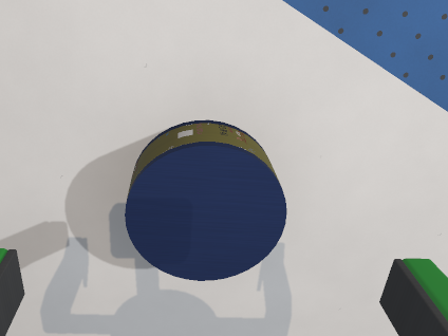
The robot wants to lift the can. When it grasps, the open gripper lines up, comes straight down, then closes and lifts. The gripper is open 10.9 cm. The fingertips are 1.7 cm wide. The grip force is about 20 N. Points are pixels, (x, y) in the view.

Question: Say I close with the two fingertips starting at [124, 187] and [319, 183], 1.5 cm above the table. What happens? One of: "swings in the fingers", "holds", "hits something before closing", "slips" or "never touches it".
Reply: holds
